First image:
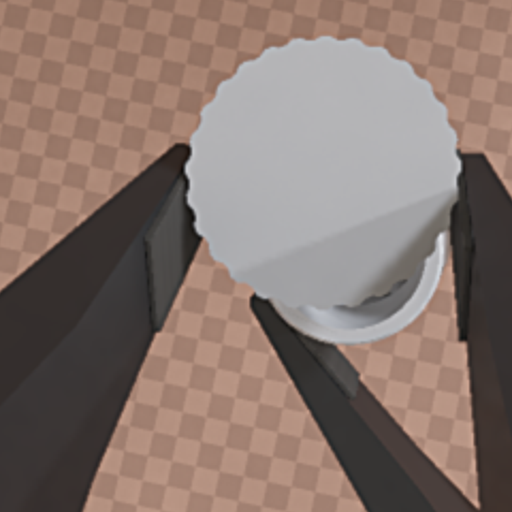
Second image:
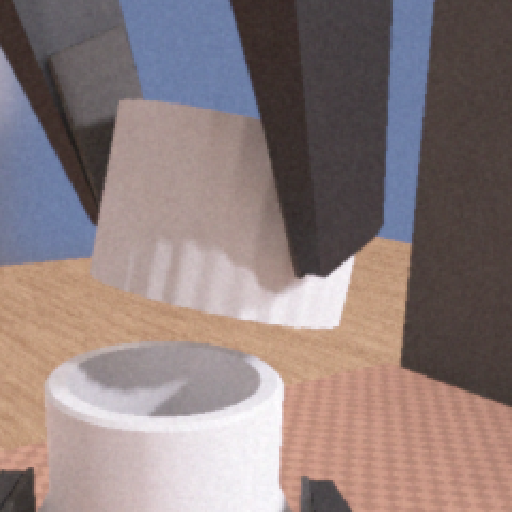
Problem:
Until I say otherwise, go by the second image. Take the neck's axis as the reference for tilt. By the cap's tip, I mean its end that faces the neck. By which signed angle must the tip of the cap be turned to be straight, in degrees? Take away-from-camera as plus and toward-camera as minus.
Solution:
+8.8°
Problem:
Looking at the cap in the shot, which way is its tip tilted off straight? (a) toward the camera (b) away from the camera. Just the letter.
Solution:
a
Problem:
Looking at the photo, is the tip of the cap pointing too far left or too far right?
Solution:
It's pointing too far left.
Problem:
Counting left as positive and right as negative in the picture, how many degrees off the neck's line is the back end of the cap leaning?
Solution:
-10.7°
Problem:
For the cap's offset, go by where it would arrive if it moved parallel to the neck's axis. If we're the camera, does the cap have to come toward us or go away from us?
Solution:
toward us
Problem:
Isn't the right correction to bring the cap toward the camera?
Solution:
Yes
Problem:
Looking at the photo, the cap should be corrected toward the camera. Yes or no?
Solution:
Yes
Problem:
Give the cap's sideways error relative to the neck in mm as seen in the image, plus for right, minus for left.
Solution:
+7.0 mm
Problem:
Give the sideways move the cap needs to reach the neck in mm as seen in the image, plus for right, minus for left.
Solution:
-7.0 mm
